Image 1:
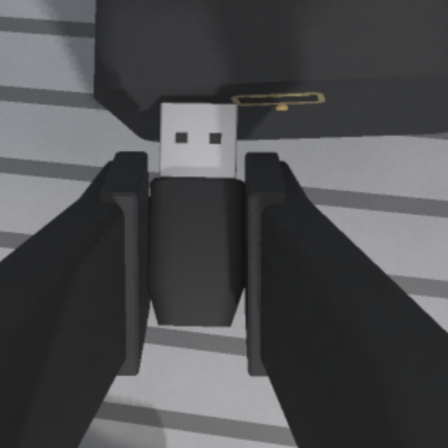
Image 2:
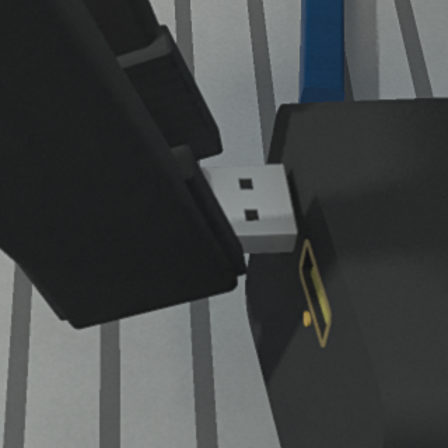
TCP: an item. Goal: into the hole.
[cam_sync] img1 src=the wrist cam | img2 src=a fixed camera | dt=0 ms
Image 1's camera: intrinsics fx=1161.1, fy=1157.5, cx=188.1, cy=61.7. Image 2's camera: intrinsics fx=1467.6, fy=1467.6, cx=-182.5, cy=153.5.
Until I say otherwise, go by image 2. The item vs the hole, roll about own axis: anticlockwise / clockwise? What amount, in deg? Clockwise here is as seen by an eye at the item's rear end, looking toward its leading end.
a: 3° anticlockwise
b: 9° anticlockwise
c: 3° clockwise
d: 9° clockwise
d
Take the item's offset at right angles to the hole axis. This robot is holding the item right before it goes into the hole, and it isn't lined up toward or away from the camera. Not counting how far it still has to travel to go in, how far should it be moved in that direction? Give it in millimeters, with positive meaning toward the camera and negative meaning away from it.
+5 mm
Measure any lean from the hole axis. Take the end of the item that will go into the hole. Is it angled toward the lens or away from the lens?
Toward the lens
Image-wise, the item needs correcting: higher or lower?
Lower
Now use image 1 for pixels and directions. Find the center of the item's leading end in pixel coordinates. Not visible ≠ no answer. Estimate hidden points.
(199, 105)
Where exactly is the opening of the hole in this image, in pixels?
(278, 99)
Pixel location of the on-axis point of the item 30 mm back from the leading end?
(195, 297)
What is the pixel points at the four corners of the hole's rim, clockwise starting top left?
(236, 97), (316, 93), (319, 101), (241, 104)
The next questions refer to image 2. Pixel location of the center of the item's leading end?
(289, 207)
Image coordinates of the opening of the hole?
(314, 292)
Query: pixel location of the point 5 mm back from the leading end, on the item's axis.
(252, 208)
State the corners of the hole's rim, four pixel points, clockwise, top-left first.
(307, 244), (329, 316), (322, 342), (301, 270)
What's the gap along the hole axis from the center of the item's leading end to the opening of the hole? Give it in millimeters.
1 mm
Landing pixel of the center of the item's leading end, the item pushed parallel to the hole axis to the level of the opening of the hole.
(299, 207)
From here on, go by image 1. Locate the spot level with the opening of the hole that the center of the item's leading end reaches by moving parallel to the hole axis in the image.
(199, 96)
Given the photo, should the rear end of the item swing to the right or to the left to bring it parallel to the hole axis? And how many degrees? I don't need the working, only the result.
Right, 1°
